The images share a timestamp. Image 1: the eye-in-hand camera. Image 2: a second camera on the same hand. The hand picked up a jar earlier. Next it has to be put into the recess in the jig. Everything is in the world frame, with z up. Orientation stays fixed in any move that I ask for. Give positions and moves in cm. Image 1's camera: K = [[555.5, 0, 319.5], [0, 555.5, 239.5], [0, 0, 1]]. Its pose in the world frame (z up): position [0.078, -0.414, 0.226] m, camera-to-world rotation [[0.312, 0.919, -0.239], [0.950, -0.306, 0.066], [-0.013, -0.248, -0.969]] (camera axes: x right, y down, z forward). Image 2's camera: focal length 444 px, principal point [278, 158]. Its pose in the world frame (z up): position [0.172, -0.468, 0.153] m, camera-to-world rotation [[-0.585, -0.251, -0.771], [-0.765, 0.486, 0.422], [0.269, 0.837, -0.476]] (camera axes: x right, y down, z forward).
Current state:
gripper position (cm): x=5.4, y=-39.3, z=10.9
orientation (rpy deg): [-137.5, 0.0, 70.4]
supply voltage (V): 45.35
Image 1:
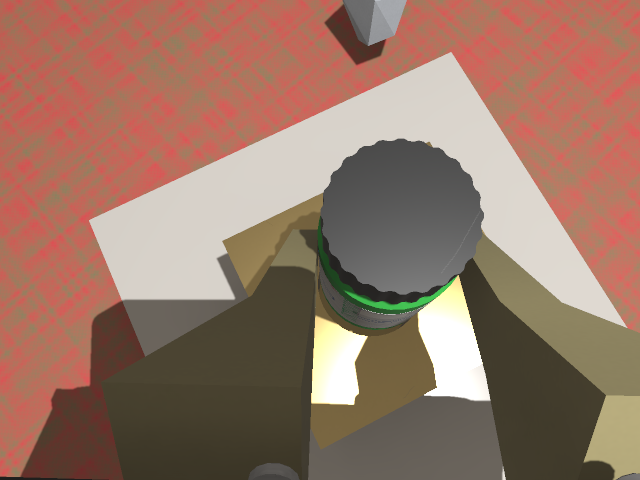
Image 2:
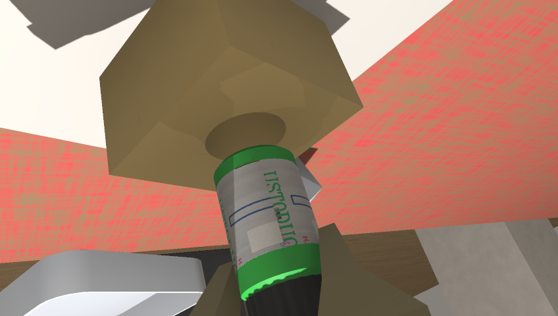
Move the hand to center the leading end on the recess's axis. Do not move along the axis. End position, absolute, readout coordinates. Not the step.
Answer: x=5.4, y=-39.3, z=10.9
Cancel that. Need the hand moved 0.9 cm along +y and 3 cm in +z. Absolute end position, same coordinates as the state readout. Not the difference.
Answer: x=5.4, y=-38.4, z=13.9
